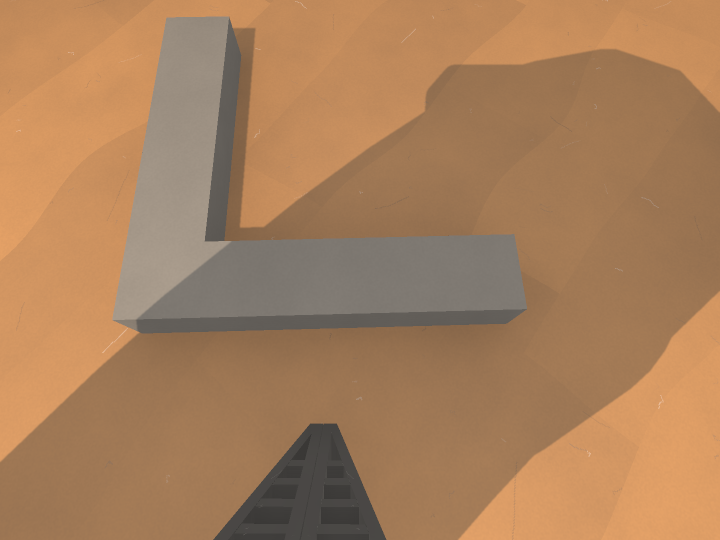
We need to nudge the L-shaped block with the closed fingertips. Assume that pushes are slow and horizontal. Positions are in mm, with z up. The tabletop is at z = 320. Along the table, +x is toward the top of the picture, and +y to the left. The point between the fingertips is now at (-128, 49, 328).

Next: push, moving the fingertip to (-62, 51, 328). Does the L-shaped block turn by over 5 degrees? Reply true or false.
true

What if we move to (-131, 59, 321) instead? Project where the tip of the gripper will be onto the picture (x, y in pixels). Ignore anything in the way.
(293, 456)

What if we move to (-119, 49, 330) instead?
(323, 412)

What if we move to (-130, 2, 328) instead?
(487, 452)
